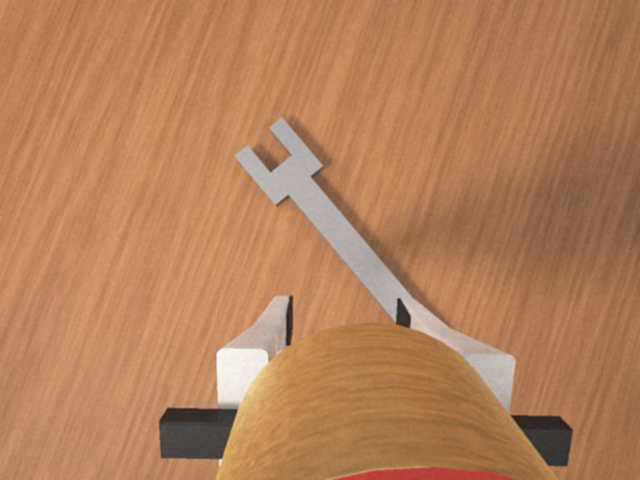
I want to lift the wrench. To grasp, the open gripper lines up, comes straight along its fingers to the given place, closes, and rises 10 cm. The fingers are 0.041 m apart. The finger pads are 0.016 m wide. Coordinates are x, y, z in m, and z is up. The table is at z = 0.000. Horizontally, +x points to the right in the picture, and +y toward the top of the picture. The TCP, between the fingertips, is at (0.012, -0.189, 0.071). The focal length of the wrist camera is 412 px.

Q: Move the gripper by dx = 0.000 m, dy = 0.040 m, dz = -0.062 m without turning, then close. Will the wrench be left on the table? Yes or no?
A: Yes

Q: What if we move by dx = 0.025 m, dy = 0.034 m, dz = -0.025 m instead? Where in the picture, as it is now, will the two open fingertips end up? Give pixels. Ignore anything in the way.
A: (350, 233) and (438, 235)

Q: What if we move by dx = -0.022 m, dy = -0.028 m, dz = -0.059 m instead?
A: (257, 354) and (334, 356)

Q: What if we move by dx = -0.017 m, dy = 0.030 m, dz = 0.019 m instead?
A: (243, 234) and (358, 237)

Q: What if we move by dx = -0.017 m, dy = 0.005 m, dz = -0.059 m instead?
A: (267, 293) and (343, 294)
